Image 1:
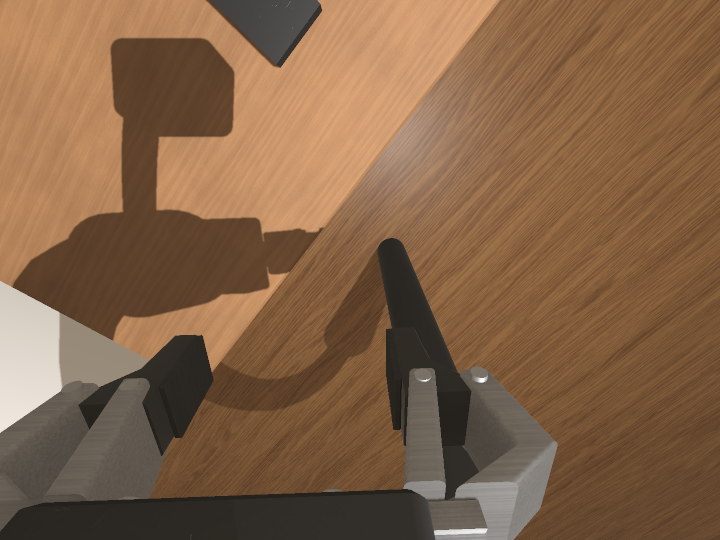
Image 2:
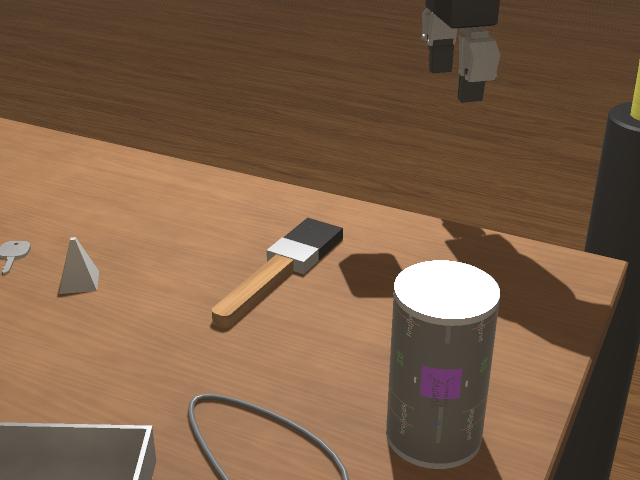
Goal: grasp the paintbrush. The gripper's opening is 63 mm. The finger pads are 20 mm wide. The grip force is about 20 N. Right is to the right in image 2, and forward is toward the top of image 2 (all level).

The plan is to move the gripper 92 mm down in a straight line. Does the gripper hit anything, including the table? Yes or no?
No
